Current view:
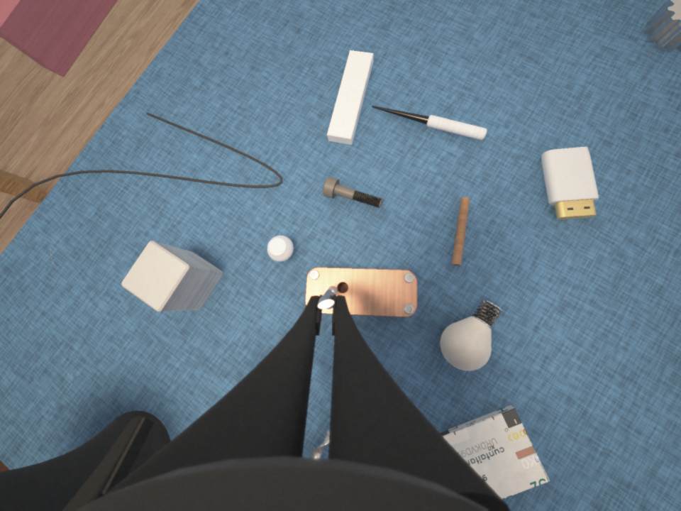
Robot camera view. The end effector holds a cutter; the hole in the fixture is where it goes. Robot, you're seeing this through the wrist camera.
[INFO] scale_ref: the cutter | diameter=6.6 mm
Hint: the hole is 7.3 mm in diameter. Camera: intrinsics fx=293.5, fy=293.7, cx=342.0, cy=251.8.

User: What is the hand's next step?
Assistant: Tilt the cutter's tail end 6 deg to the left and 6 deg toward the top of the picture, pivoting on its leading end. Shift the cutter 6.3 mm to the right and 2.1 mm toward the top of the picture. Then push it straight in.
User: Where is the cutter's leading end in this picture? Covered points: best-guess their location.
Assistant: [332, 290]
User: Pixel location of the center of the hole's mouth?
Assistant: [342, 287]
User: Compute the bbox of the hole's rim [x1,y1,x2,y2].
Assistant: [337, 282, 348, 293]
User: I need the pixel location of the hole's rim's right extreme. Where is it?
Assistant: [348, 287]
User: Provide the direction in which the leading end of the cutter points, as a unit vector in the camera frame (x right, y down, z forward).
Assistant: [0.00, 0.06, 1.00]
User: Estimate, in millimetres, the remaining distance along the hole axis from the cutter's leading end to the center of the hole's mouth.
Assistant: Unclear when looking along the axis: roughly 0 to 21 mm. A side view would help.
